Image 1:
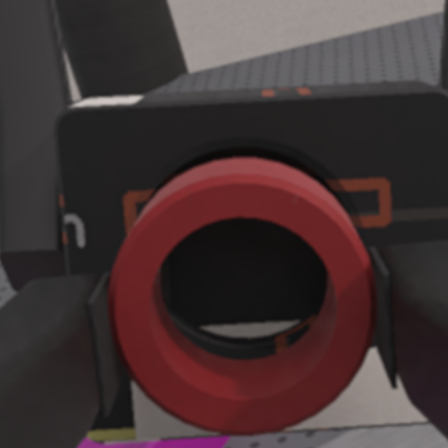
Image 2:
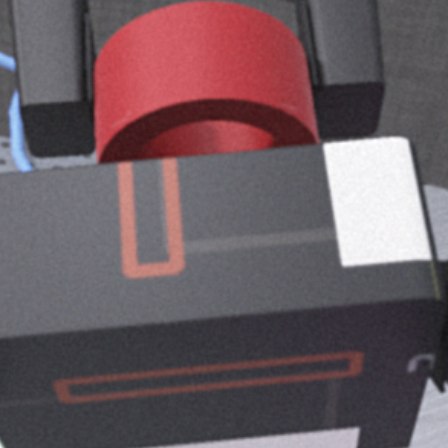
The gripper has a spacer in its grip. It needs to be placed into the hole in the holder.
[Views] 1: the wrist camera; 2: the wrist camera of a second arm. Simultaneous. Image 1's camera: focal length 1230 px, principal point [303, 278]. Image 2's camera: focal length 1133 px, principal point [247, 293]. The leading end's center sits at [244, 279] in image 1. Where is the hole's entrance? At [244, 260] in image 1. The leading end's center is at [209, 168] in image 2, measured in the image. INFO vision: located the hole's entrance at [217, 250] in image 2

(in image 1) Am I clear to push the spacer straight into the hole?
Yes. It's lined up and straight, so push it straight in.
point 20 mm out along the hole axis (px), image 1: [244, 292]
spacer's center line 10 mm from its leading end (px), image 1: [243, 296]
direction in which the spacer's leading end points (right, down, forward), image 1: [-0.04, -0.20, 0.98]
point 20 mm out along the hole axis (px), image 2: [205, 128]
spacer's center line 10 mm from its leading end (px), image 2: [204, 110]
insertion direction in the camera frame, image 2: [0.09, 0.87, -0.48]
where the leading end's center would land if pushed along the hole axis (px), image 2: [217, 249]
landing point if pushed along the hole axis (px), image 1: [244, 259]
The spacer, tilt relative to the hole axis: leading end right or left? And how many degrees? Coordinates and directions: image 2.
0.0 deg
